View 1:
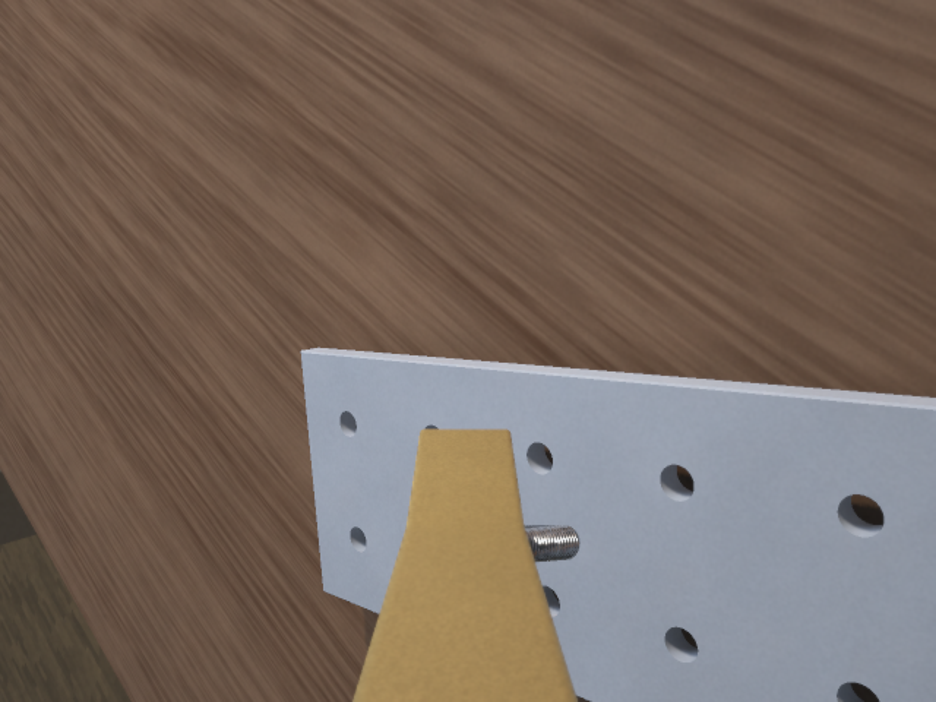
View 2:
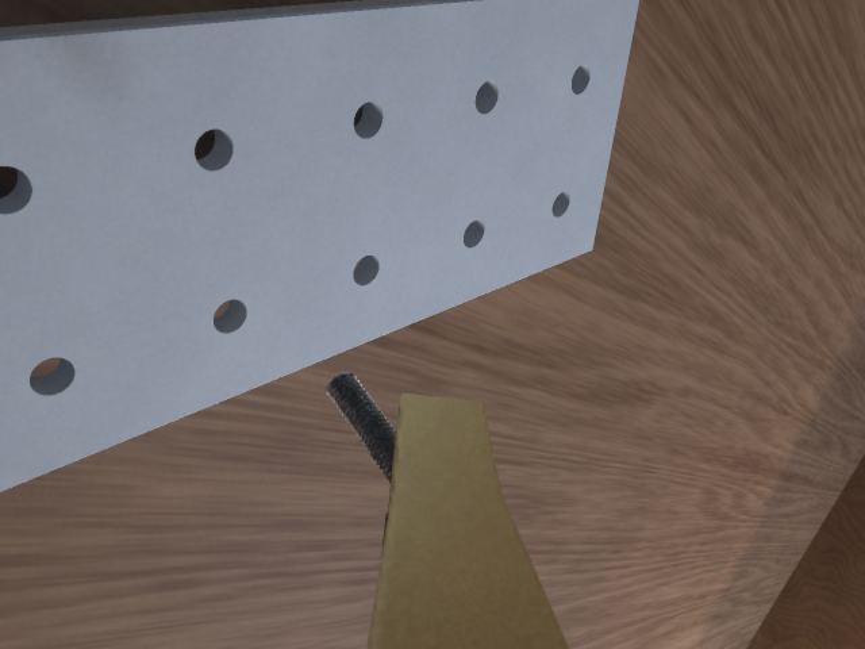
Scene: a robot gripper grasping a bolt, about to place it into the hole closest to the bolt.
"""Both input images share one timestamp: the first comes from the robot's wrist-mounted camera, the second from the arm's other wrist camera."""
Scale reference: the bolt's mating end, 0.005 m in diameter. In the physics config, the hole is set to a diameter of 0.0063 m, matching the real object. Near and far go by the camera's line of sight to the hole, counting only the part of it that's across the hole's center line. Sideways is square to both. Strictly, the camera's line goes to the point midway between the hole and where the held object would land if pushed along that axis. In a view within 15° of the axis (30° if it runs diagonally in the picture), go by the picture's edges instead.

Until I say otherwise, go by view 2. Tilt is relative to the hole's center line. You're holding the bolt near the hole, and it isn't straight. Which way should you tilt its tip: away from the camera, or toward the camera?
away

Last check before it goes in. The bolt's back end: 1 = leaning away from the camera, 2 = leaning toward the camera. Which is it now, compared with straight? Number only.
1

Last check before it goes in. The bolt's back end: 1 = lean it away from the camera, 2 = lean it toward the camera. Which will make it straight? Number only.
2

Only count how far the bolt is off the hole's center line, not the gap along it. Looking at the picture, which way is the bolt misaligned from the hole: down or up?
Up

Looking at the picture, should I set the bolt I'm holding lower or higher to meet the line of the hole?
lower

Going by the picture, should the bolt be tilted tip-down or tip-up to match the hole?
tip-down

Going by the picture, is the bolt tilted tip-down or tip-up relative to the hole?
tip-up
